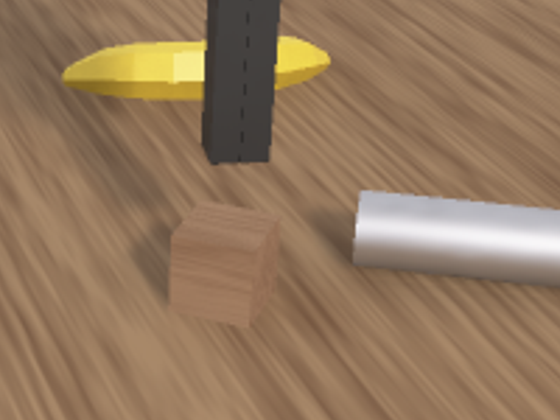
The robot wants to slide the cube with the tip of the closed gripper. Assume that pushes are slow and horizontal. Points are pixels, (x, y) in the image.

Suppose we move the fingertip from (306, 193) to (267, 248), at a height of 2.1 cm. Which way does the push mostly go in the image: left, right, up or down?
down

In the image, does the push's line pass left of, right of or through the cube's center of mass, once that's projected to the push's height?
Right of it

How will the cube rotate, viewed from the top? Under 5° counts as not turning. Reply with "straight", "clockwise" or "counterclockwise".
clockwise
